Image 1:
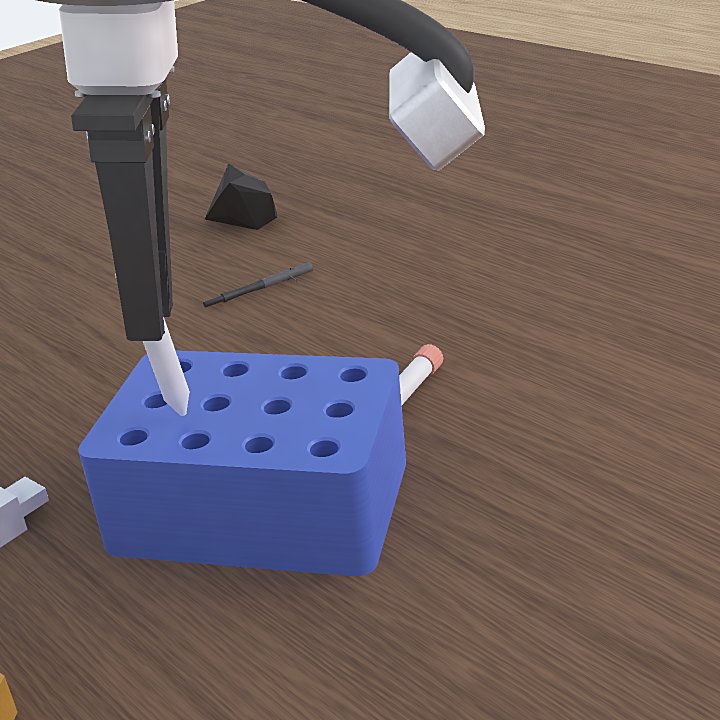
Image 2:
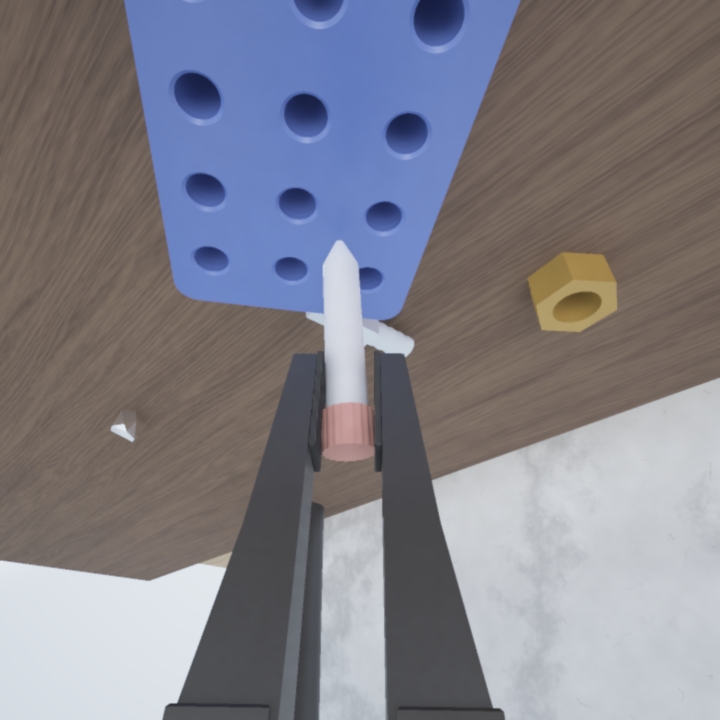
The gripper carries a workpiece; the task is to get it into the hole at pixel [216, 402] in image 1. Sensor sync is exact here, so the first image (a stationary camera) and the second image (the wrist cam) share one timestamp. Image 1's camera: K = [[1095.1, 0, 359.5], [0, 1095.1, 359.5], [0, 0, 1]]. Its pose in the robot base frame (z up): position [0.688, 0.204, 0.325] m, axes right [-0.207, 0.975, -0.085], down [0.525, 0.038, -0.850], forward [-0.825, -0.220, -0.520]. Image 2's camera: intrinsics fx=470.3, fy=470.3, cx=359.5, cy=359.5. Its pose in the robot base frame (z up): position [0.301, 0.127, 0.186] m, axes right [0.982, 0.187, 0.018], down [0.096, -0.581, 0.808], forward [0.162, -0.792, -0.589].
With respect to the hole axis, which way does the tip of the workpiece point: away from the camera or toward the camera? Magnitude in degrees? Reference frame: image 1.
away, 1 degree
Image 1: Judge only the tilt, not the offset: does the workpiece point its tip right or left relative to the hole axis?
right
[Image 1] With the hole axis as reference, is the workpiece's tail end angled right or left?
left
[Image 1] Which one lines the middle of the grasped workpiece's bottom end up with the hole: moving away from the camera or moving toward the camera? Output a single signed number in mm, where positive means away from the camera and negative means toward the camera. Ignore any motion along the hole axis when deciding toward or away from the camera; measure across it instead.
9.8
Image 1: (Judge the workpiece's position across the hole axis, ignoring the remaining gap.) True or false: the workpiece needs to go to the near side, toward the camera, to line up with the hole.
False
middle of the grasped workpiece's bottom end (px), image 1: [183, 414]
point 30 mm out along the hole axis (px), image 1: [205, 345]
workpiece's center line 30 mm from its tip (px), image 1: [163, 358]
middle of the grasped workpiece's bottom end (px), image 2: [339, 243]
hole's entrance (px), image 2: [297, 206]
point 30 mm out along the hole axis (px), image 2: [290, 271]
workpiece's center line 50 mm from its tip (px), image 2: [345, 372]
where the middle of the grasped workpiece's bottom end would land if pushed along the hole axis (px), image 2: [339, 236]
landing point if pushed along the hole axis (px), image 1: [184, 420]
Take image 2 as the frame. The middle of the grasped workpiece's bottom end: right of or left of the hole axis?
right
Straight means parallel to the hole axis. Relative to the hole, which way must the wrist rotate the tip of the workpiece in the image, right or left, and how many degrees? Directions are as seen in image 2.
Right, 3 degrees
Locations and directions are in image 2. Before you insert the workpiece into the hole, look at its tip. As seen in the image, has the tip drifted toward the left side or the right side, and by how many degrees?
The left side, 3 degrees
